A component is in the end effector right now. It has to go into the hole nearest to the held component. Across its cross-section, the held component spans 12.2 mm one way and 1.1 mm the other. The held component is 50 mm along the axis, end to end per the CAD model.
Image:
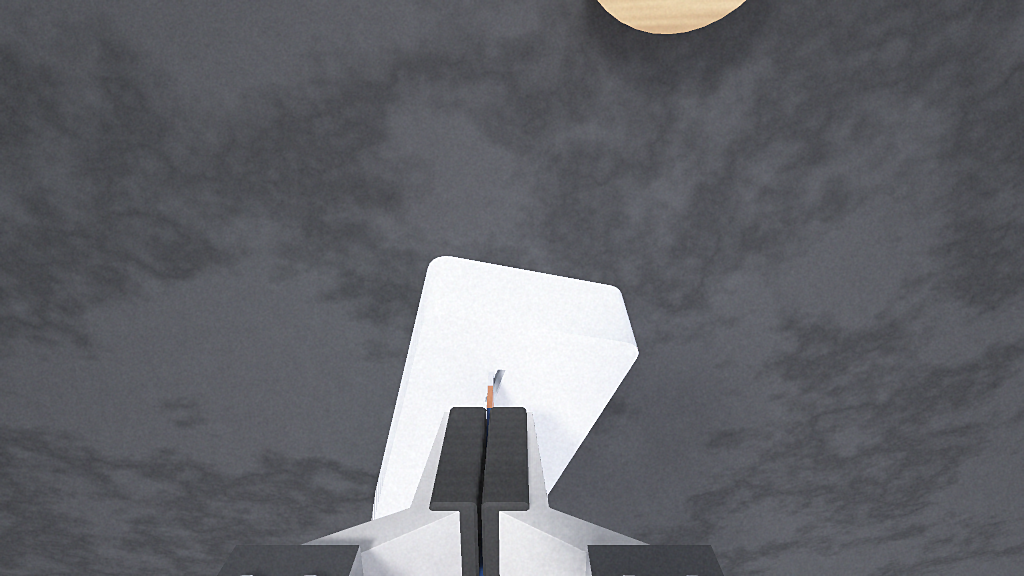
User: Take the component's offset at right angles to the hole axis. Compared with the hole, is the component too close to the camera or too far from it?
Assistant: Too close

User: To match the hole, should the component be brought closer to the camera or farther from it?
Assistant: Farther

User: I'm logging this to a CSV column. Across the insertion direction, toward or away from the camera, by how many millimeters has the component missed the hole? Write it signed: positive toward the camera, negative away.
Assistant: 2.1

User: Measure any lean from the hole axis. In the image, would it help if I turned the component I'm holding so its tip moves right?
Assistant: No

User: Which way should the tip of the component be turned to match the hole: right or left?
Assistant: Left

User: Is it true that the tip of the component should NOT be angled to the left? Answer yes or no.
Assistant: no

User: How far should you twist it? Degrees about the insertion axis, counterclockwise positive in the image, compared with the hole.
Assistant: -16.2

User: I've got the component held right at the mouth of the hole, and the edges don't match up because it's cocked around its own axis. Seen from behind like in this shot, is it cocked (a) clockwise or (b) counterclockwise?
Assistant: b

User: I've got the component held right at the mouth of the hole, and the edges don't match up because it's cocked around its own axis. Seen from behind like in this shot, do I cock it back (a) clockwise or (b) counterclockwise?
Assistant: a

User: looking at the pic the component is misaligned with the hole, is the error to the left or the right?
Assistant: to the left

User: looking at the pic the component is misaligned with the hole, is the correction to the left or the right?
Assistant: to the right

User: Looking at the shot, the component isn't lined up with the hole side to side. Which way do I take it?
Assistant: Right
